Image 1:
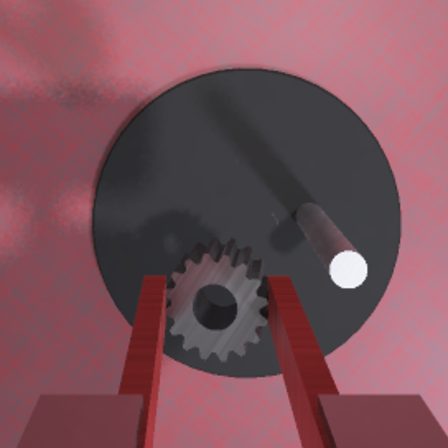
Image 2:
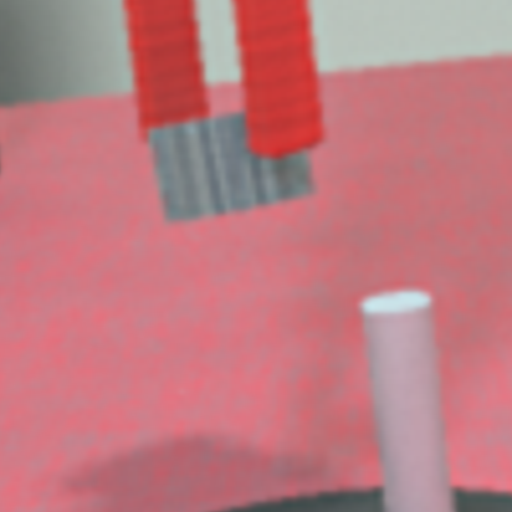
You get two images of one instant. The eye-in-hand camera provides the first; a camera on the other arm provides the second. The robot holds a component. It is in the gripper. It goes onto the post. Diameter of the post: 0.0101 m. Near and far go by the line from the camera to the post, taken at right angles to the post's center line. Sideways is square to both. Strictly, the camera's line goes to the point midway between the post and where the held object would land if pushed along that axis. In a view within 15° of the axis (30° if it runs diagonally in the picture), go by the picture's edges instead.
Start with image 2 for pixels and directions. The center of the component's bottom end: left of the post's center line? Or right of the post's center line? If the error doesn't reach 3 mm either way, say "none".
left
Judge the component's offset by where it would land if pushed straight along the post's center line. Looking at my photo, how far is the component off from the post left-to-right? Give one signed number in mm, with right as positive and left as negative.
-21.5 mm
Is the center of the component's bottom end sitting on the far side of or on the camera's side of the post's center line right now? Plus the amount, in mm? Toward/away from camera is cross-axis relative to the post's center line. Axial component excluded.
far side, 27.1 mm
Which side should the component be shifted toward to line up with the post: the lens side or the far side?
the lens side
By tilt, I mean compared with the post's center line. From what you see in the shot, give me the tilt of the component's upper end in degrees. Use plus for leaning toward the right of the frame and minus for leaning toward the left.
-4.5°
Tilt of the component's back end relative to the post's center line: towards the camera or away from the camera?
away
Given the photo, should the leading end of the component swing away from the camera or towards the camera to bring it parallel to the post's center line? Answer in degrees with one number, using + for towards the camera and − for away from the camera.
-8.9
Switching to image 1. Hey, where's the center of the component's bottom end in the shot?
(222, 285)
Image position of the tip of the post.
(348, 269)
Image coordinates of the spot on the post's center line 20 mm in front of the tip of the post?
(370, 299)
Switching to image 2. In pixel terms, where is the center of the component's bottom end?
(240, 207)
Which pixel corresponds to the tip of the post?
(396, 302)
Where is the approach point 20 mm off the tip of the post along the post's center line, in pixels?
(381, 166)
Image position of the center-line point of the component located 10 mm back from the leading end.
(228, 144)
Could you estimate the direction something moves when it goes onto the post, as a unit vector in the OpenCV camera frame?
[0.08, 0.96, 0.26]
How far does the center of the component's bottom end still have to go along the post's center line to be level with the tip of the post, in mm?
10.8 mm
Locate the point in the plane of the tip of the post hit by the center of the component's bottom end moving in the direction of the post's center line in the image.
(249, 274)
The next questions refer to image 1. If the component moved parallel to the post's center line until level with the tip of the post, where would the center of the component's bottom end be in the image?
(220, 270)
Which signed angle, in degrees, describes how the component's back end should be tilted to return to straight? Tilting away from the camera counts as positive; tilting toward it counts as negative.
+5.7°
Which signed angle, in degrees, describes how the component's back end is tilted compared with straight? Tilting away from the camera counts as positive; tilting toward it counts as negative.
-5.7°
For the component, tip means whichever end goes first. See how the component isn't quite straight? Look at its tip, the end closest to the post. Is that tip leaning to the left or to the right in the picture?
Right
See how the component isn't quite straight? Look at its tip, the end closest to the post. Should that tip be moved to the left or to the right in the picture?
Left
